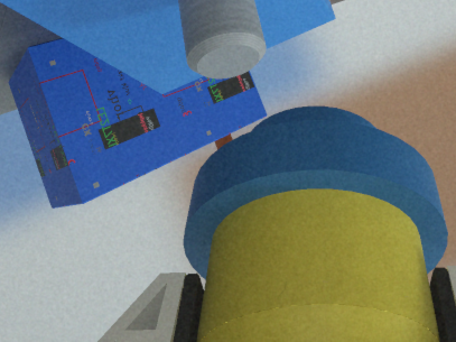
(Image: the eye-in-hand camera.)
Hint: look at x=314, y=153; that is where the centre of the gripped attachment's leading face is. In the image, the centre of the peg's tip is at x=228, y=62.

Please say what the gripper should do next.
Swing the gripped attachment's back end 13.1° to the right and 19.1° away from the viewer, pivoting on its leading end. Shift the gripped attachment 13.3 mm to the left. Then slide it straight on.
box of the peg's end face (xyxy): [197, 45, 259, 78]
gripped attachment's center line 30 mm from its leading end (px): x=317, y=313
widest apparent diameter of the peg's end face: 64 px
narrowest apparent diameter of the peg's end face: 32 px
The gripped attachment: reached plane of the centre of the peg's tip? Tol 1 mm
no
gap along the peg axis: 25.5 mm
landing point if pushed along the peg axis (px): x=285, y=49
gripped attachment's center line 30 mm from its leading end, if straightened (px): x=360, y=320
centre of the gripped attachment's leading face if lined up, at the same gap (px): x=250, y=170
